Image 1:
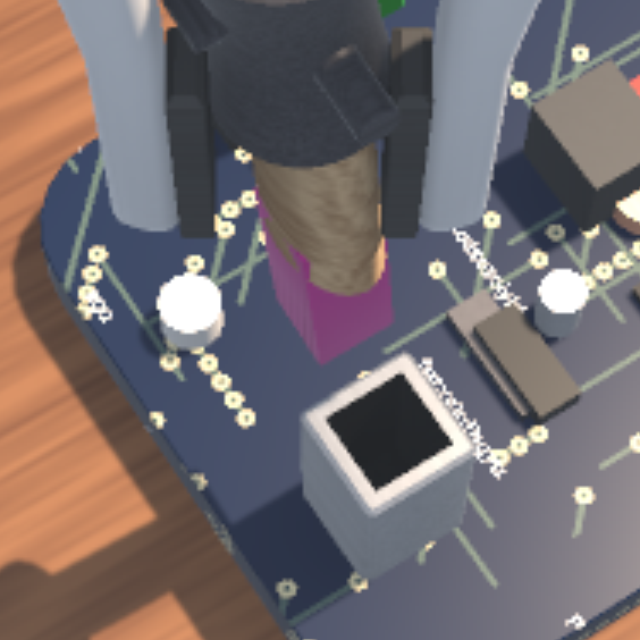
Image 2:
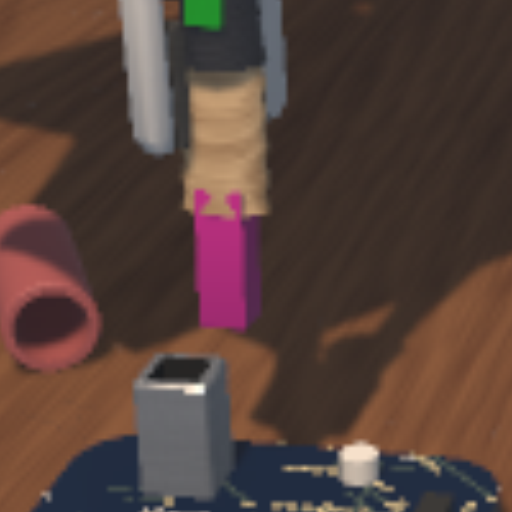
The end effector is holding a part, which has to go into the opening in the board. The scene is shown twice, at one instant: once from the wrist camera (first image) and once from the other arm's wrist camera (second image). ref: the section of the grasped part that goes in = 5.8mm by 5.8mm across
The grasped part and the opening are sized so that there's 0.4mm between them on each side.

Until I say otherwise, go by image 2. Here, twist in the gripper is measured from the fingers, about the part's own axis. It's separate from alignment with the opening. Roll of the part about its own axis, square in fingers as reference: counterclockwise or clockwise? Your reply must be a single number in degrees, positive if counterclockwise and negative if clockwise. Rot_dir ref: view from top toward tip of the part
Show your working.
Across its tip, its midline runs from [208, 318] to [253, 322]
Square in the fingers, that would run from [215, 314] to [246, 326]
So it's rolled about 31° counterclockwise
=> 31

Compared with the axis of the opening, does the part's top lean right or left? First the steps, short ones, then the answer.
Tip at [230, 320]
30 mm back along its center line: [221, 84]
If it were straight, that would be at [215, 90]
The difference has a component of 7.0 px right
At about 8.58 px/mm, that's 7.0 / 8.58 = 0.8 mm
Its top leans asin(0.8 / 30) = 2° that way, so its tip points left
=> Right

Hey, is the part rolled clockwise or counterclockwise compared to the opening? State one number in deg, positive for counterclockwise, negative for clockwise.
-2

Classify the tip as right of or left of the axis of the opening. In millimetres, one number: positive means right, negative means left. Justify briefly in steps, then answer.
Tip at [230, 320], opening at [180, 369]
Gap along the axis ≈ 7.3 mm
Pushed straight in, it lands at [234, 373]
Its miss has a component of 54.1 px right
Scale that way ≈ 8.15 px/mm
Offset = 54.1 / 8.15 = 6.6 mm
=> 6.6

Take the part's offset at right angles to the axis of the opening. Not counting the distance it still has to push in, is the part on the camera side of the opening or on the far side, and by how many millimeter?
On the camera side, 2.3 mm.
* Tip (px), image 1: [335, 312]
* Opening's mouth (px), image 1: [388, 431]
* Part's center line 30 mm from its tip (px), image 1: [304, 102]
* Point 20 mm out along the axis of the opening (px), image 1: [399, 311]
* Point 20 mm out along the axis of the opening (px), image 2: [168, 221]
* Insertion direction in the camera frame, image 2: [-0.02, 0.91, 0.41]
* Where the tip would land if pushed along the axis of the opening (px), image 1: [334, 355]

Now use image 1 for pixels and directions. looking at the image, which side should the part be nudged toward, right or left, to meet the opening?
right

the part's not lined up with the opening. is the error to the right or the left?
to the left
